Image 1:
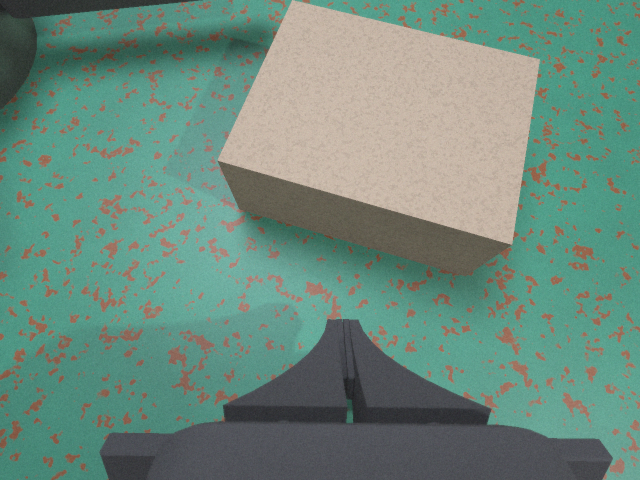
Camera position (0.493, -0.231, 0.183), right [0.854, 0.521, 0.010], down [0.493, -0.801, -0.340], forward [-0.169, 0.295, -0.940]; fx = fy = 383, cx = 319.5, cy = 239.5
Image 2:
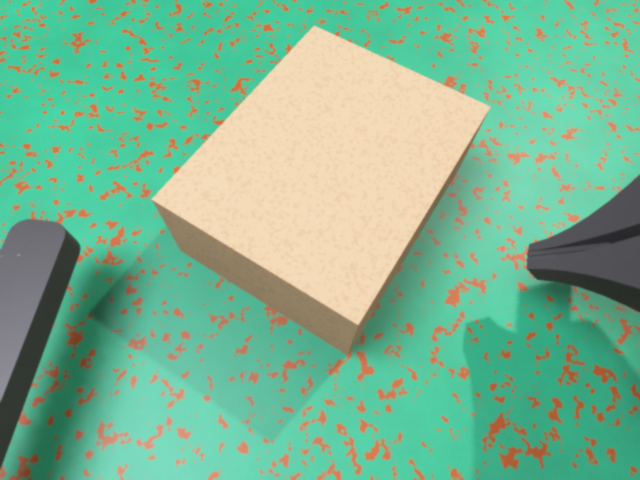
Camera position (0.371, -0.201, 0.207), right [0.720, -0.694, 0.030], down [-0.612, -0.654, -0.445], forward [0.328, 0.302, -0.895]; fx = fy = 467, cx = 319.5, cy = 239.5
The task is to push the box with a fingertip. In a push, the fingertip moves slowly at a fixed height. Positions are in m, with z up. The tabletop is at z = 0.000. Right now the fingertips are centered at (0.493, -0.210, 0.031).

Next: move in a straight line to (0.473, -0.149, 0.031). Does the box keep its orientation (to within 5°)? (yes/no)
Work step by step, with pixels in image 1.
The push goes from (342, 328) to (371, 187).
In image 1, it goes mostly up.
The center of mass is at (379, 139). Projected to the push's height, it's at (381, 130).
The push's line passes through the center of mass.
Pushing up, through the center of mass, slides it with almost no turn.
Answer: yes

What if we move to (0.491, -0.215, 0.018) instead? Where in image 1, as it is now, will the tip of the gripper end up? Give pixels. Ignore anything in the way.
(330, 342)

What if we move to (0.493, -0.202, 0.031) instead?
(351, 311)

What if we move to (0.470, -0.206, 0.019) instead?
(300, 297)

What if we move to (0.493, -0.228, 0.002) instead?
(316, 373)

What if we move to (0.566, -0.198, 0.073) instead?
(618, 418)

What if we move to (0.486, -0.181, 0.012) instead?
(358, 271)
